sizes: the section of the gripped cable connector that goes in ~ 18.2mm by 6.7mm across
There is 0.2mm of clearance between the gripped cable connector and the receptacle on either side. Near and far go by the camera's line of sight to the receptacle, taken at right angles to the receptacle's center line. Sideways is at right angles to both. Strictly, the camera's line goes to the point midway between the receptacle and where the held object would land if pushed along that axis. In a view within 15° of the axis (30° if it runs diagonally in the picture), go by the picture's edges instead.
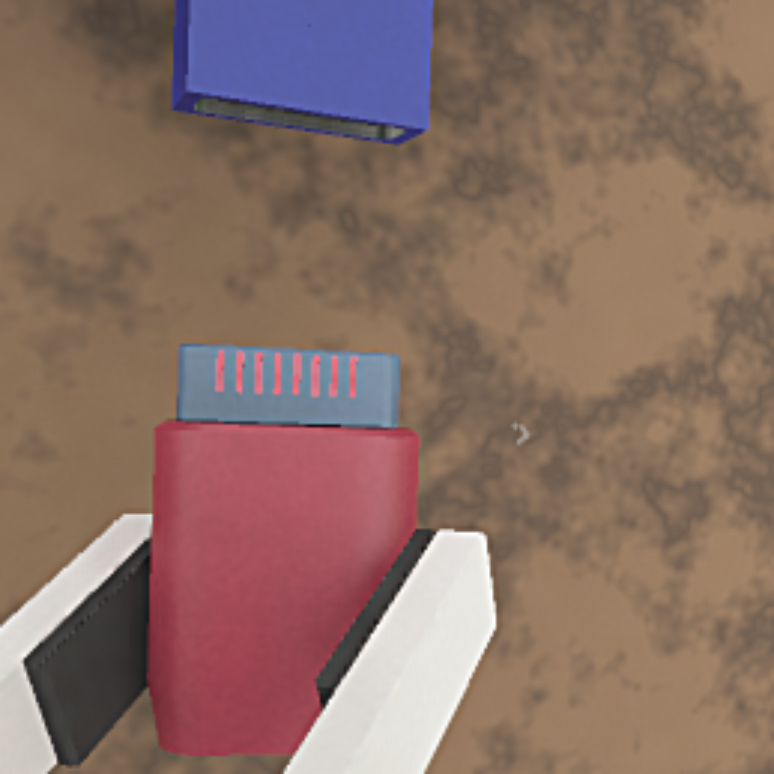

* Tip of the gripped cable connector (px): [294, 349]
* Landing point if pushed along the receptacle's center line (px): [302, 99]
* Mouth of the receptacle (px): [301, 120]

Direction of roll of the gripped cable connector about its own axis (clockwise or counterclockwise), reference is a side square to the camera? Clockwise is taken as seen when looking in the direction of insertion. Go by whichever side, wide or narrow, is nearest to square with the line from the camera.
Counterclockwise

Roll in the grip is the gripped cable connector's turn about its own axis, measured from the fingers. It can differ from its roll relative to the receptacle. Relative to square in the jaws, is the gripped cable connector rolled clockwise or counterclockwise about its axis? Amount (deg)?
18 degrees clockwise

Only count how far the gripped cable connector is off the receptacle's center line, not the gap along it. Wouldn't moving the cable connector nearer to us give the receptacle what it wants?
No

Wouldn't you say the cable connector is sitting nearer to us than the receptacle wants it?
Yes
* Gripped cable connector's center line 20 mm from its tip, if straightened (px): [286, 570]
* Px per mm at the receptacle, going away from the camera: 2.0

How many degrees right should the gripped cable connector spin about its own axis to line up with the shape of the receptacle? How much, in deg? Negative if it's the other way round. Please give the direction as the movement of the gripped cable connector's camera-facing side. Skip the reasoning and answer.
20

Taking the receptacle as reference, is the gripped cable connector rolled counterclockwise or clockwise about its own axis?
Counterclockwise
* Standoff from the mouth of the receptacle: 22 mm
